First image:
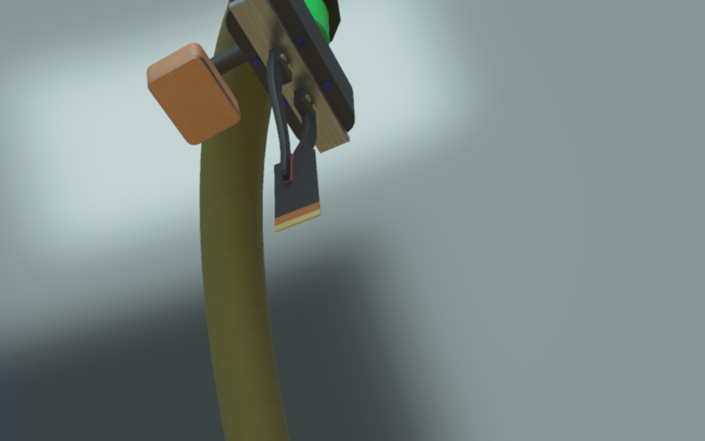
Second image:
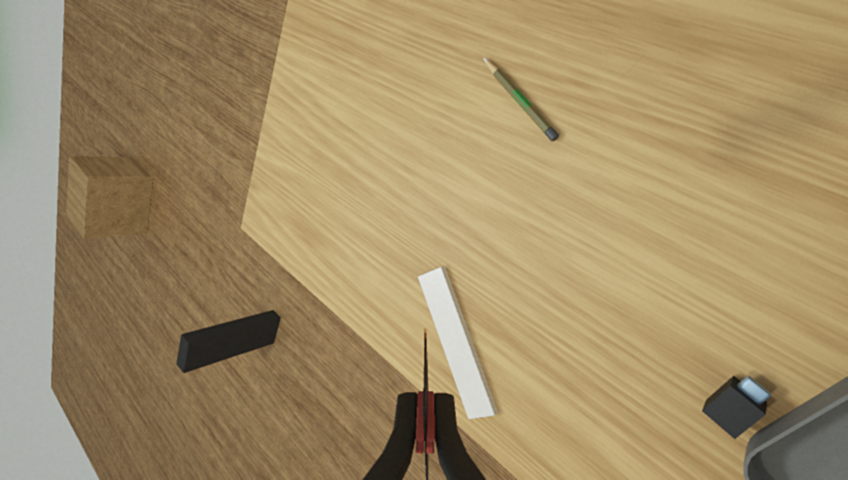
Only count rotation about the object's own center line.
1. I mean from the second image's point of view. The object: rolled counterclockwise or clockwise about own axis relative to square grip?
counterclockwise
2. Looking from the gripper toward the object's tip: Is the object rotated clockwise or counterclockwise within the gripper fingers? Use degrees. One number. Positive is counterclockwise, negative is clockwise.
2.8
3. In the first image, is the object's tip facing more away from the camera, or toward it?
toward
